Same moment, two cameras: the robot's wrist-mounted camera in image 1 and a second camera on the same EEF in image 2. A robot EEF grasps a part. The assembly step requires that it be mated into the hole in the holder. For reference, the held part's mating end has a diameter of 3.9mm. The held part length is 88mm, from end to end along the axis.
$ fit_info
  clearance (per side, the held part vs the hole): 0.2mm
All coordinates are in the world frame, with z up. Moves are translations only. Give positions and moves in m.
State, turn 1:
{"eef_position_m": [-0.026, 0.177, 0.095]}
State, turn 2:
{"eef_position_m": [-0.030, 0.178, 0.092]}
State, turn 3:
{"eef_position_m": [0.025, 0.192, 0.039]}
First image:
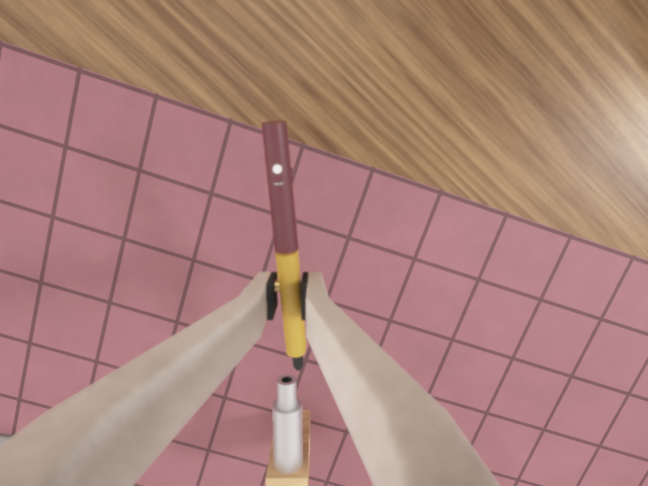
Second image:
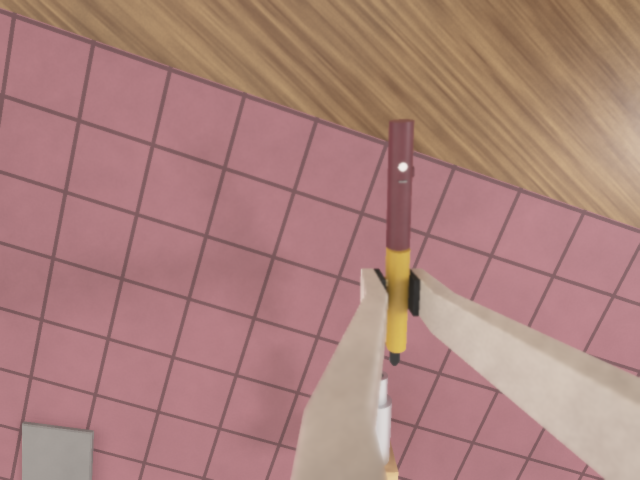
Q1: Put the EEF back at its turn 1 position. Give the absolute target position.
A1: [-0.026, 0.177, 0.095]
